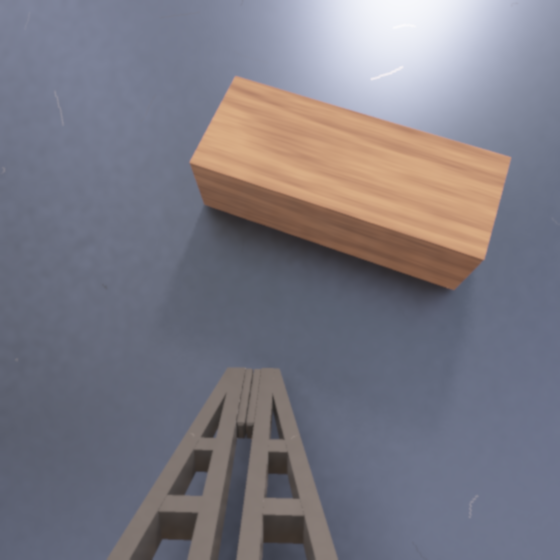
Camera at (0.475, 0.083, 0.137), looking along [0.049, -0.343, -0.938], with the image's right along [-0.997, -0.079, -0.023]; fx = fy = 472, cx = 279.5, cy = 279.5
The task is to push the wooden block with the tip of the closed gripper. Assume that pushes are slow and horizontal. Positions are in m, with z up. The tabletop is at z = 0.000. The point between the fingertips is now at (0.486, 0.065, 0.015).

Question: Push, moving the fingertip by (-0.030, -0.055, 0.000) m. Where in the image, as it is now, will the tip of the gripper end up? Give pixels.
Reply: (374, 195)

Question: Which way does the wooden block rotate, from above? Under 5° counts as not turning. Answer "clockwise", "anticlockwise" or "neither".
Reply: anticlockwise

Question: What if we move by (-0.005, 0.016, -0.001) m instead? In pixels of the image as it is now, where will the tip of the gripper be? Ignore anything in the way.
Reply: (269, 441)

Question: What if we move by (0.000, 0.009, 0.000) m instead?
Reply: (250, 412)

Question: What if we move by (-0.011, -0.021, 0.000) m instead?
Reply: (301, 301)
